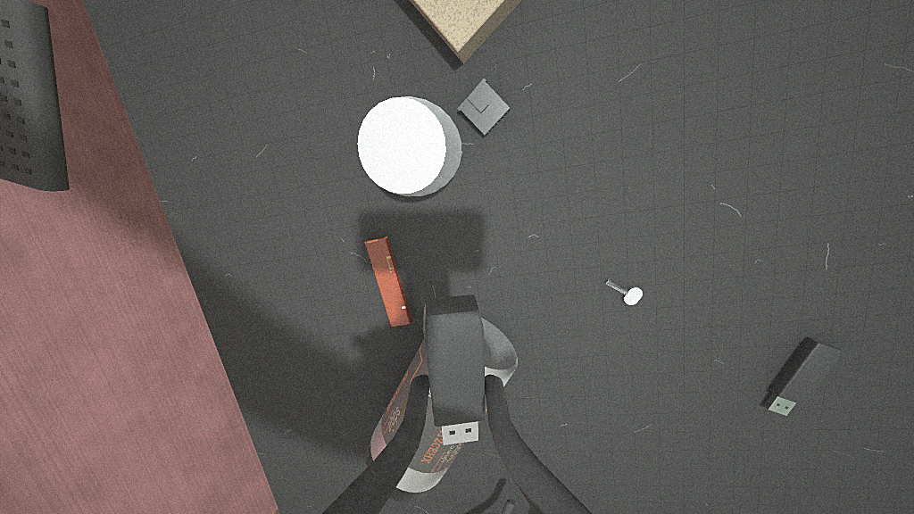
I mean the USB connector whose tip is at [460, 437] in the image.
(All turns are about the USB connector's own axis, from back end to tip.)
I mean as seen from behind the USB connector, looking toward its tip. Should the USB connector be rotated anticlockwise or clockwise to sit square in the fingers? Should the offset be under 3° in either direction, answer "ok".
clockwise
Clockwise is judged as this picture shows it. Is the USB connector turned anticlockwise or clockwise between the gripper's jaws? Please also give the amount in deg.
6° anticlockwise
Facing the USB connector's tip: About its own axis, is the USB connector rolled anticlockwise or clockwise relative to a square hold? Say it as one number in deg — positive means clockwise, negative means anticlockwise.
6
